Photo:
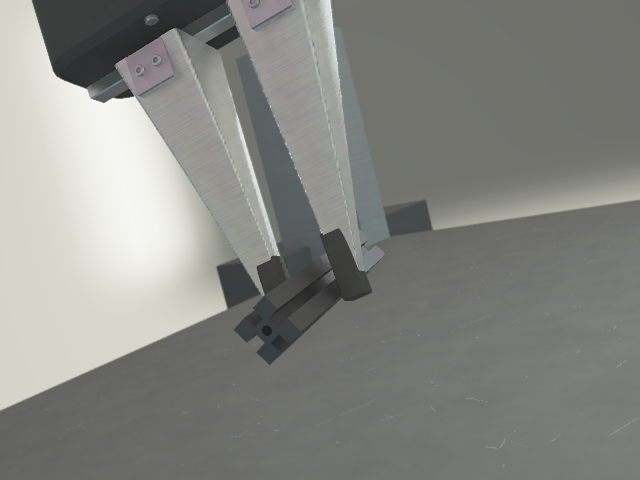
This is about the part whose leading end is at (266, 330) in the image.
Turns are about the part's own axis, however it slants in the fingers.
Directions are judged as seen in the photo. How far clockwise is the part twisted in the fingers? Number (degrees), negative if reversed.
-22
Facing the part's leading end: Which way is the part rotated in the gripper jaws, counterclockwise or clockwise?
Counterclockwise
